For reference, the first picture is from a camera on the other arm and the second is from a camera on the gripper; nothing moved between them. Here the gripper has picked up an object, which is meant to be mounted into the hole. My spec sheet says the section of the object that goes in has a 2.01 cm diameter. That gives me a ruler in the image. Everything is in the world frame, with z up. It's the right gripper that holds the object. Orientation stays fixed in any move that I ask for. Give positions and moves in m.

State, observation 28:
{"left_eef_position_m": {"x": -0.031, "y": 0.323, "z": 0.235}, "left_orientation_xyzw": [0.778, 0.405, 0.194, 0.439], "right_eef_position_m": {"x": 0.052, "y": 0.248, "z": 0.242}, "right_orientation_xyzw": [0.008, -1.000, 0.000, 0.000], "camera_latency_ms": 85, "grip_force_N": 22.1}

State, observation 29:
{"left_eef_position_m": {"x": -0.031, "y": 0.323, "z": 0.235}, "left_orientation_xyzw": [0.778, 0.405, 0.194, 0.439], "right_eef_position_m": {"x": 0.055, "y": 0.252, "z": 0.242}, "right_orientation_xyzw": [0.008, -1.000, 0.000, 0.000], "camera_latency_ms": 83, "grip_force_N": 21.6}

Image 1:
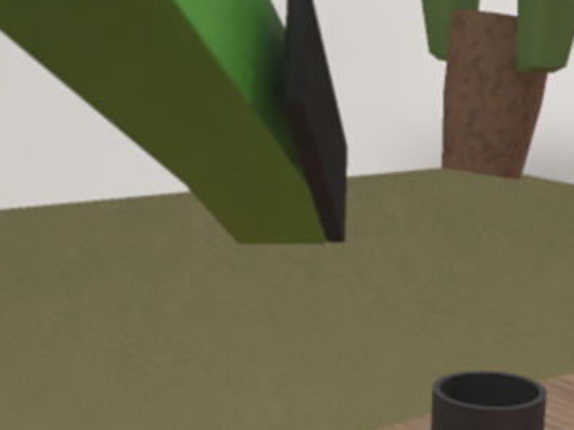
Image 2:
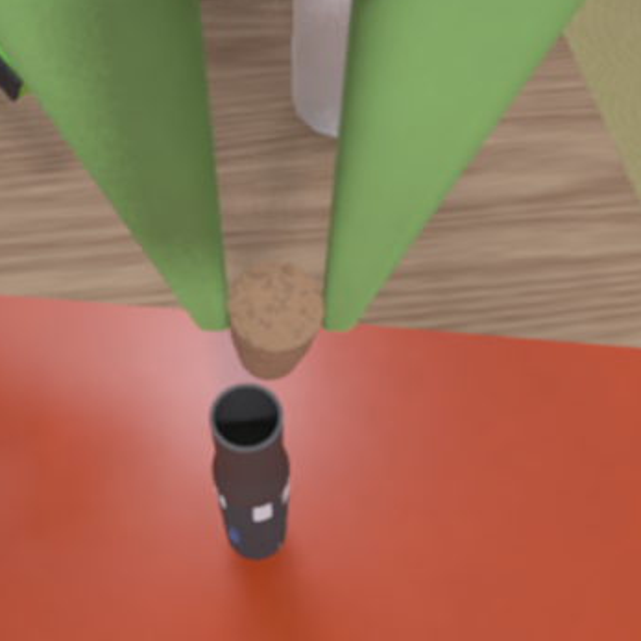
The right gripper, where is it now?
{"x": 0.055, "y": 0.252, "z": 0.242}
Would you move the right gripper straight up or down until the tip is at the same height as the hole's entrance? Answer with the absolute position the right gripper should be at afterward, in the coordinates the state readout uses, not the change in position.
{"x": 0.055, "y": 0.252, "z": 0.198}
